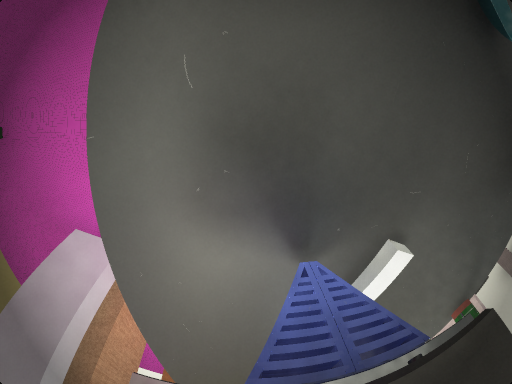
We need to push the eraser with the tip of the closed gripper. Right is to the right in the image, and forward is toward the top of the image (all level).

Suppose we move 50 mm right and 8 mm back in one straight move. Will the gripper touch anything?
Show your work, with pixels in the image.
Path of the gripper's tip: (307, 268) to (378, 267)
Height above the table: 6 mm to 6 mm
After 40 mm, a finger hits the eraser at (375, 277).
Answer: Yes

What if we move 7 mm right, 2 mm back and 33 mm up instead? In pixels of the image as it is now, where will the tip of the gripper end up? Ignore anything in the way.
(336, 320)

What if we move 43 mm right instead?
(374, 258)
